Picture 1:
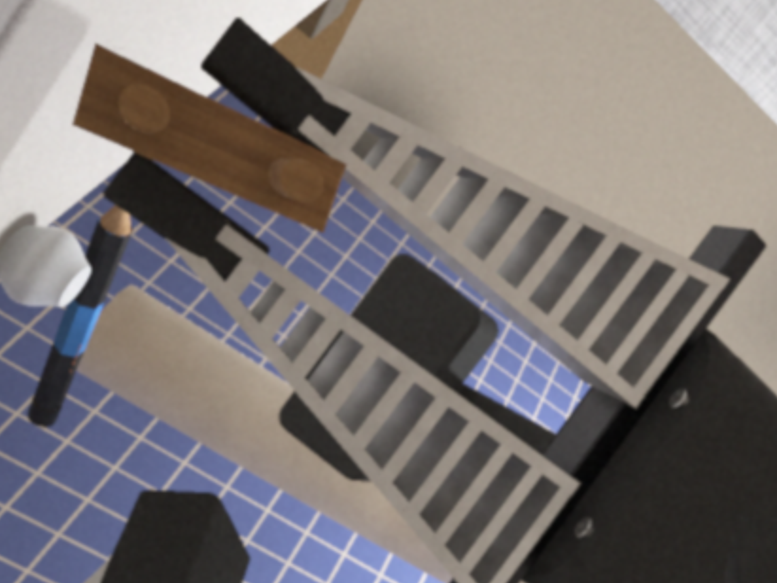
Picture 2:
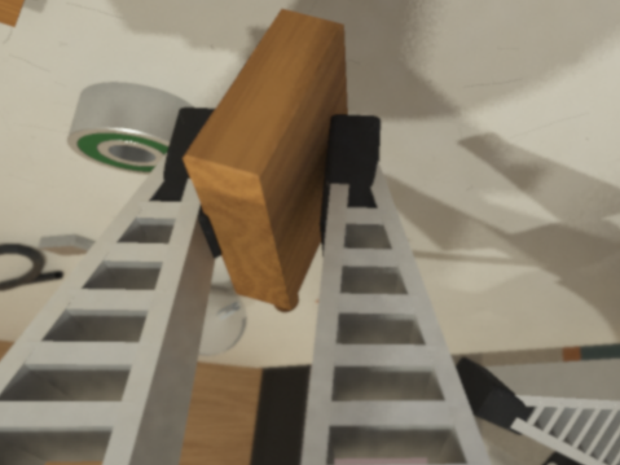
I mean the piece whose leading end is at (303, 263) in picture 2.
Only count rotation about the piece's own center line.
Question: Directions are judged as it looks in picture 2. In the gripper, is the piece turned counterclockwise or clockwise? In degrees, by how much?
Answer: clockwise, 16°
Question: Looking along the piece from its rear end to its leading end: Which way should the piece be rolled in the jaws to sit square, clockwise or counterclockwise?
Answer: counterclockwise
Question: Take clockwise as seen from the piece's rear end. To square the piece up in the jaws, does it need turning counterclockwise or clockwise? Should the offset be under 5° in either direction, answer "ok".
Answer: counterclockwise
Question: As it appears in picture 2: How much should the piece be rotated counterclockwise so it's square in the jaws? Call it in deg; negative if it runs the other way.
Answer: 16
